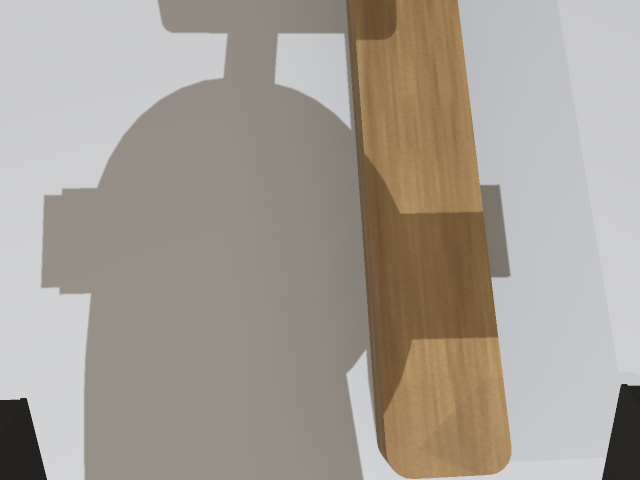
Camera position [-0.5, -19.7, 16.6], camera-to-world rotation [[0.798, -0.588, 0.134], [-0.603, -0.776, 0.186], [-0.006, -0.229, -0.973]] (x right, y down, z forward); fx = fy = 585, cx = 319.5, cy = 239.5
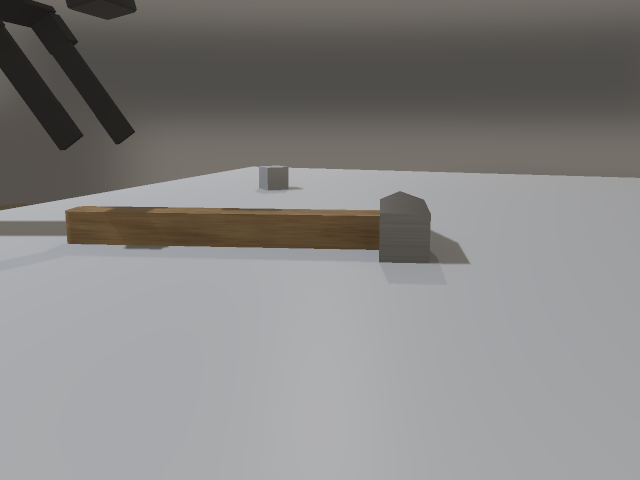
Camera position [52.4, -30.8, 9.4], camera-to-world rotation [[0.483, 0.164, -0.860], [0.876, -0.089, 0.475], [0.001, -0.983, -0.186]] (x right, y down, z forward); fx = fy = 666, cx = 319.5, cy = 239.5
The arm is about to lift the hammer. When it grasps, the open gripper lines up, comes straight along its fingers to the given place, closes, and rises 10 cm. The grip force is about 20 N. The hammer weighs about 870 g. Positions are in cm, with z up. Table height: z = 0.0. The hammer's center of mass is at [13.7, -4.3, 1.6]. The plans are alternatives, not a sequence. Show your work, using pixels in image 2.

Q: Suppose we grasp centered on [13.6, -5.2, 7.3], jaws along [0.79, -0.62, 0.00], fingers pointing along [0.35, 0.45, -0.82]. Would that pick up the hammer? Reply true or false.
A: Open fingertips: [366, 147] and [376, 141]
Their height above the table: 7.3 cm
Way in: clear.
Between the pads: nothing. They close 4.4 cm short of it.
Answer: false

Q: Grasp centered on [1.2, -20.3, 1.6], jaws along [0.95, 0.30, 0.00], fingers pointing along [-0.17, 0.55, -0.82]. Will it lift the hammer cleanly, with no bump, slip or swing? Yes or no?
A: Open fingertips: [87, 211] and [145, 223]
Their height above the table: 1.6 cm
Way in: a finger hits the hammer at [150, 213].
Answer: No
